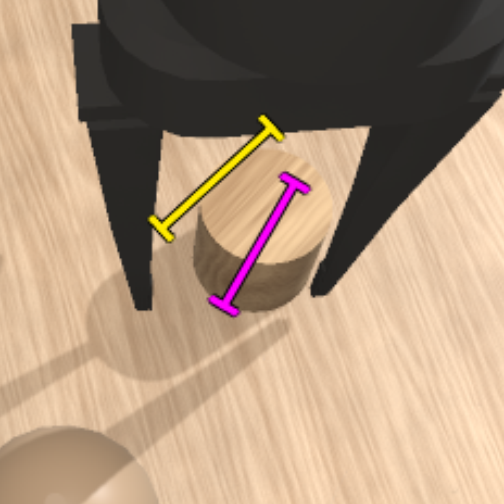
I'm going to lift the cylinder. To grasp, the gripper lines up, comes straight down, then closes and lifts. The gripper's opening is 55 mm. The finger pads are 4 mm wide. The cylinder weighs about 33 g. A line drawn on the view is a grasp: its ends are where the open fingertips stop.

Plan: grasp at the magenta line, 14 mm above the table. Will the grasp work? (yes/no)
yes
